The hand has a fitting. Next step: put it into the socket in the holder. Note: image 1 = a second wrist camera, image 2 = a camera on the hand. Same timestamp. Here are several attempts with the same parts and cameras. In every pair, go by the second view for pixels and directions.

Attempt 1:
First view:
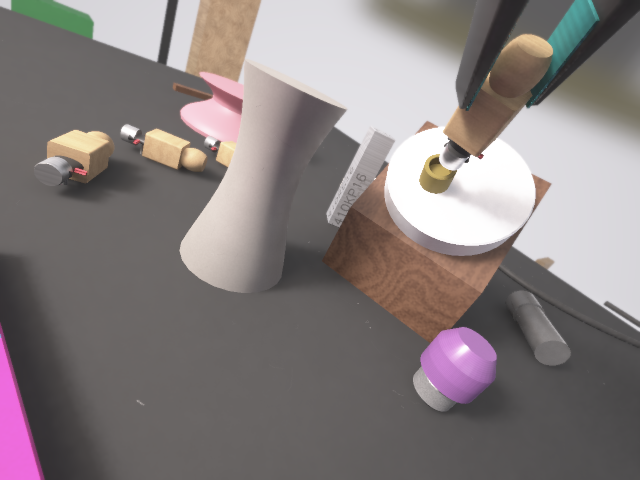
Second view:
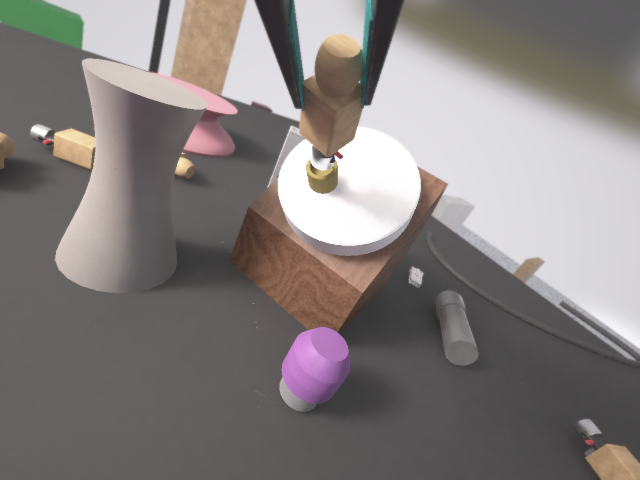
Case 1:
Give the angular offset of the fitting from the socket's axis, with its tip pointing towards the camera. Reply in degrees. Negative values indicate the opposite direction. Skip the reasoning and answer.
1
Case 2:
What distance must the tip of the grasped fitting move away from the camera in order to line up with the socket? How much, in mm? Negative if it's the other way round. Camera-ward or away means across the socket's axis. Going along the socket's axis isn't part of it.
4.3
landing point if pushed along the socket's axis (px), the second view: (323, 173)
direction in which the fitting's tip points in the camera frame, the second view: [-0.11, 0.43, 0.90]

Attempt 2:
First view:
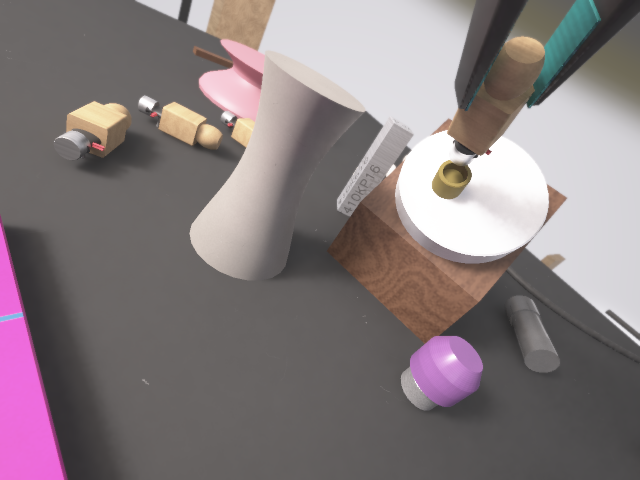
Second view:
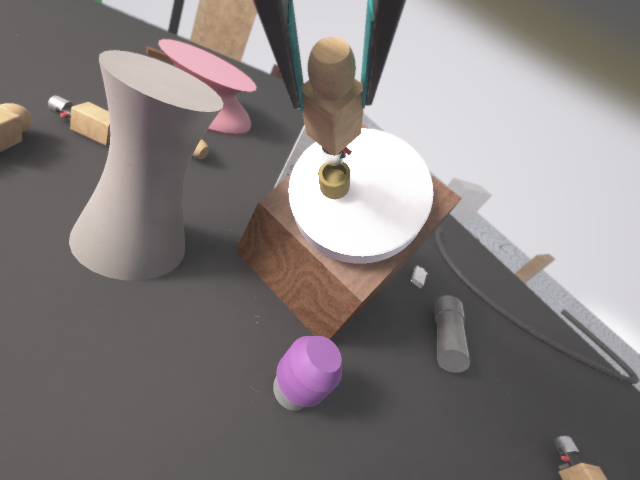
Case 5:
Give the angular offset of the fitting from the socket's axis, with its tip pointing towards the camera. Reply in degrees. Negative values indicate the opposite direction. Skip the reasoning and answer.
1
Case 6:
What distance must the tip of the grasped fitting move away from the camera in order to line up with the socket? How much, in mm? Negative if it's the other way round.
-3.6
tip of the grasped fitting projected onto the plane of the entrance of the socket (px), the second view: (334, 166)
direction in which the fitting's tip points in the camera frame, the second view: [0.06, 0.35, 0.93]
